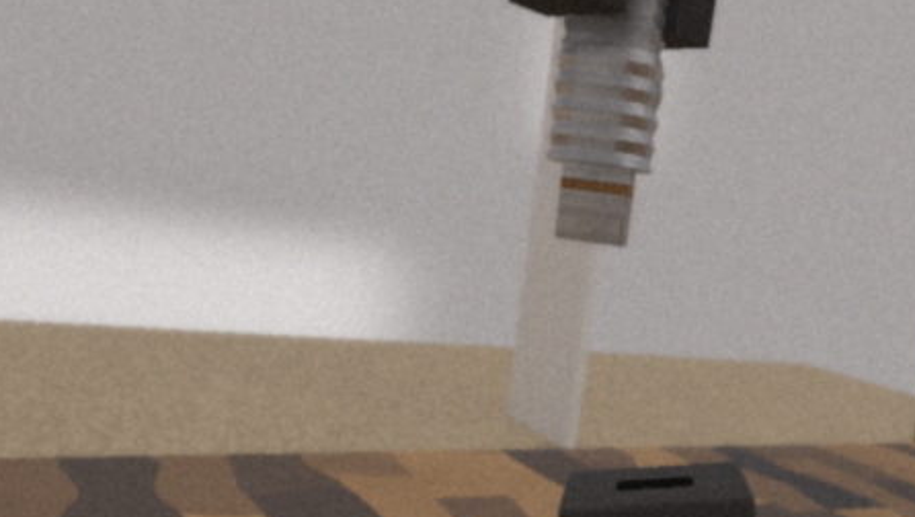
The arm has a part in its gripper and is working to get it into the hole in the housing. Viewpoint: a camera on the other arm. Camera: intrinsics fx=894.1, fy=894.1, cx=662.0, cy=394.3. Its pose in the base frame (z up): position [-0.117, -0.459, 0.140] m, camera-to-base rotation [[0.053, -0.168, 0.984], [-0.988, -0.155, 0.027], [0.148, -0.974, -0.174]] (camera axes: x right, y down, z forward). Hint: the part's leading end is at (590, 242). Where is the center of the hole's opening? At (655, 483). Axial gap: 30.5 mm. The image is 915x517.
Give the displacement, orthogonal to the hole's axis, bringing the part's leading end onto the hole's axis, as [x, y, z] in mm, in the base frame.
[-1.8, -6.0, 1.3]
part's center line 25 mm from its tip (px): (615, 31)
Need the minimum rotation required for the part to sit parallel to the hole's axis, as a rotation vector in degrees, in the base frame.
[-11, 0, 0]
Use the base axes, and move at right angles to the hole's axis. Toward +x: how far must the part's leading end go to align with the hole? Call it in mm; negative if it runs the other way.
-2
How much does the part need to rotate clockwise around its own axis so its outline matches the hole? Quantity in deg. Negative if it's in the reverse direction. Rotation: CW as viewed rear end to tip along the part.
-12
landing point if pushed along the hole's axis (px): (608, 481)
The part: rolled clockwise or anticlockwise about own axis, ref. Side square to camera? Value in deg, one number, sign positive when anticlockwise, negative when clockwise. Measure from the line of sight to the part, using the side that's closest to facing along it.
-15
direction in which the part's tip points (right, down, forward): [-0.13, 0.98, 0.17]
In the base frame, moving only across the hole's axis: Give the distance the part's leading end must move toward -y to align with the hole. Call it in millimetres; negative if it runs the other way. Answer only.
6
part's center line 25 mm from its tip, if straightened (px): (575, 30)
